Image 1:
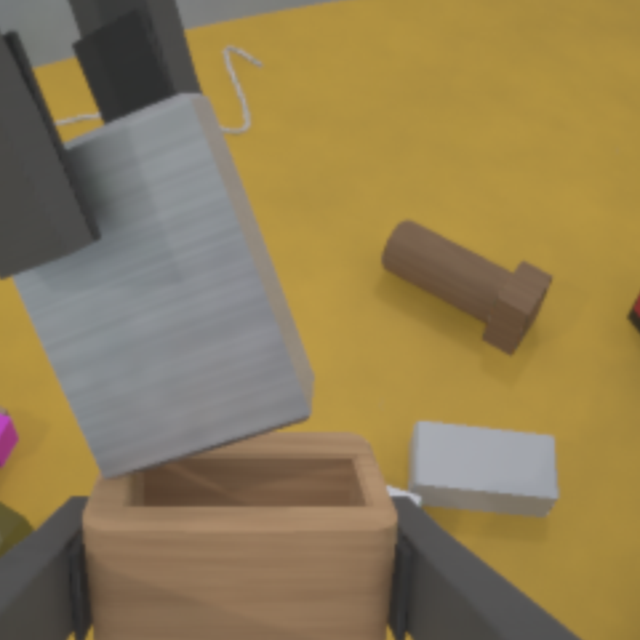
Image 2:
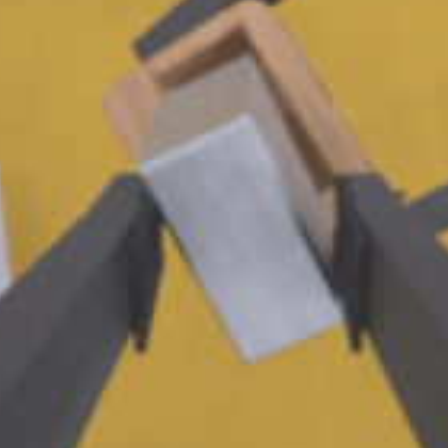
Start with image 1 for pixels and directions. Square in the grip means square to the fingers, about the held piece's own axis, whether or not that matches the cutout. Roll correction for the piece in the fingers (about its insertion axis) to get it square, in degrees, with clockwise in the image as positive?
26.2°
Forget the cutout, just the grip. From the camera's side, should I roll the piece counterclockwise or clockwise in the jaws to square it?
clockwise
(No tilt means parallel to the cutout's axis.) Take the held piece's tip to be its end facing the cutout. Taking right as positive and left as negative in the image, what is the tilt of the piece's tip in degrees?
20.7°
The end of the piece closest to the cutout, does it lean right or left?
It leans right.
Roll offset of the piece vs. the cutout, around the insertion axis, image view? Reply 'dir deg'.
cw 6.6
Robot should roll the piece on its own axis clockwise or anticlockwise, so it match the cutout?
anticlockwise
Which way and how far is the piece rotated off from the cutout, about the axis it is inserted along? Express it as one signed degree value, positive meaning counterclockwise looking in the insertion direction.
-6.6°
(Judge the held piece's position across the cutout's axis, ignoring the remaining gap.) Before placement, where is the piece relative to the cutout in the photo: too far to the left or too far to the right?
It's too far to the left.
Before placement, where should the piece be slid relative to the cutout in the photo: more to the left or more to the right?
It should be slid more to the right.
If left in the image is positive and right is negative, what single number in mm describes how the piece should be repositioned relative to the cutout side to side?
-5.7 mm
